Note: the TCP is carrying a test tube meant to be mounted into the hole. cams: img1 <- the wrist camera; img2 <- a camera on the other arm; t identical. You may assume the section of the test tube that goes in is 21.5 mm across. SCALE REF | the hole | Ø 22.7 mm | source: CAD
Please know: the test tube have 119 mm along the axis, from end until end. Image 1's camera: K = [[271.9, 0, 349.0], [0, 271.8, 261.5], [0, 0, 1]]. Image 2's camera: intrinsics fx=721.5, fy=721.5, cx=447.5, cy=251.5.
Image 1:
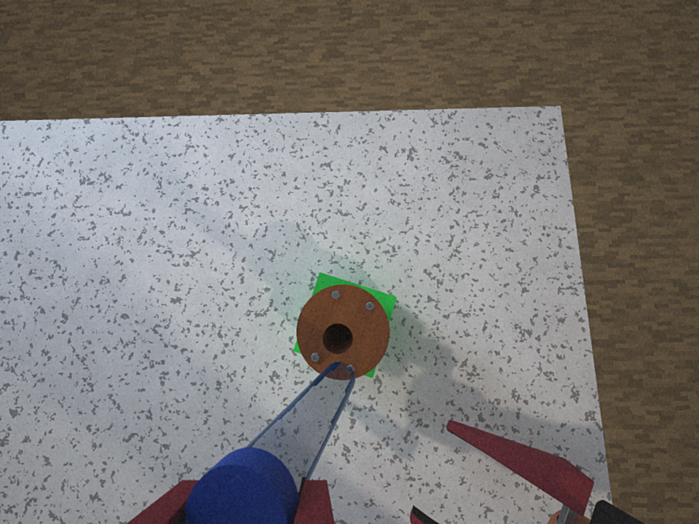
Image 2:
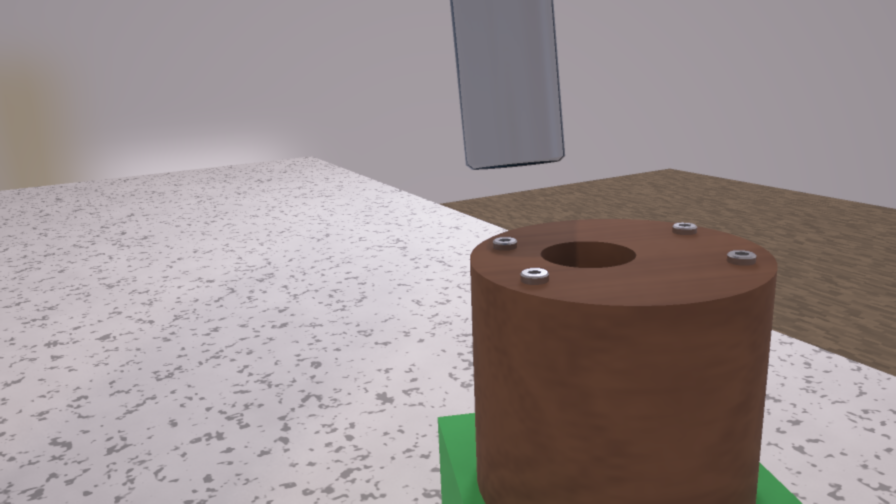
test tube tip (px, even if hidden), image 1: (339, 378)
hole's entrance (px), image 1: (337, 338)
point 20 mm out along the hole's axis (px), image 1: (335, 343)
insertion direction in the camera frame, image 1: [0.02, 0.13, 0.99]
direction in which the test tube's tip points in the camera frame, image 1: [0.16, 0.14, 0.98]
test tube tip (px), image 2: (515, 165)
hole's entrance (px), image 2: (587, 253)
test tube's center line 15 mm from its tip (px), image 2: (509, 94)
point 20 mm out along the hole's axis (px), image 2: (589, 171)
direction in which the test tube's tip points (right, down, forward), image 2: [0.10, 0.98, 0.15]
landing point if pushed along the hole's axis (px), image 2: (517, 272)
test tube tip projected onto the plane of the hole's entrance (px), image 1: (341, 368)
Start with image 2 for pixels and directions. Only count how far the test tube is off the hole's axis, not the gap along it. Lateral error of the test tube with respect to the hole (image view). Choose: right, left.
Left
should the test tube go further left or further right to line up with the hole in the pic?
further right
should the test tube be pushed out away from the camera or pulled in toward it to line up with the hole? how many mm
pushed out away from the camera, 14.7 mm
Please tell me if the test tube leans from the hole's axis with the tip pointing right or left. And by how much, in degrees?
right, 4.5 deg
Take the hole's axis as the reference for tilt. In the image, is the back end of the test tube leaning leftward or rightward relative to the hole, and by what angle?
Leftward, 4.5°
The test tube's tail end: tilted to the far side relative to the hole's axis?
yes
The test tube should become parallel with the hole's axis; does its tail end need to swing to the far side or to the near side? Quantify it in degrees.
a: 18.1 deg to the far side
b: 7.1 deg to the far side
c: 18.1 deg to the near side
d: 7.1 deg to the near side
d
